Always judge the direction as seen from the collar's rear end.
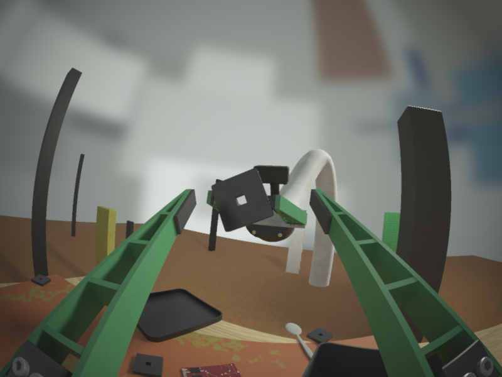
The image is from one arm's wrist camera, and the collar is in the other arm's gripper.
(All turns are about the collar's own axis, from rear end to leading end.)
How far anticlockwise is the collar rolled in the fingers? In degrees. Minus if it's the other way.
-26
